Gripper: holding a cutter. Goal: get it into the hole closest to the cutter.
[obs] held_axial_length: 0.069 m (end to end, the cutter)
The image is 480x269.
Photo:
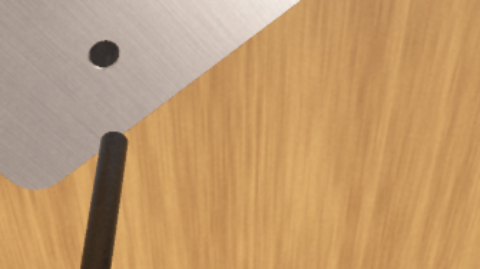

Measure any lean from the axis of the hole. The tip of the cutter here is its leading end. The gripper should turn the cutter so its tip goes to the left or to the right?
So the tip goes to the left.
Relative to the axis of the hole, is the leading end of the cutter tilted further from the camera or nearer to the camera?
nearer
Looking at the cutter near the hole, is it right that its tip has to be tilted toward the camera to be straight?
No
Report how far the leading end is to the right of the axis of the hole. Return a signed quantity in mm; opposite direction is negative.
0.2
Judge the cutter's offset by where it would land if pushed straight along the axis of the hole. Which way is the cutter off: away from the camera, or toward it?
toward
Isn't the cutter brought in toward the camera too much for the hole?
Yes
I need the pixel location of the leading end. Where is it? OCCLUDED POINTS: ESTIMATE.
(114, 140)
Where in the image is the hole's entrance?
(104, 55)
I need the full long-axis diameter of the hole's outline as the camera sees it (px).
30
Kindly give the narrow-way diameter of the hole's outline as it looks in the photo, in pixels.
26
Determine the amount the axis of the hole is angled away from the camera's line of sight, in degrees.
34
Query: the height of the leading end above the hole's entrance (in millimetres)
25.1
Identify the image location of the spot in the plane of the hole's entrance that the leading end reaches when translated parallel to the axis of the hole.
(104, 45)
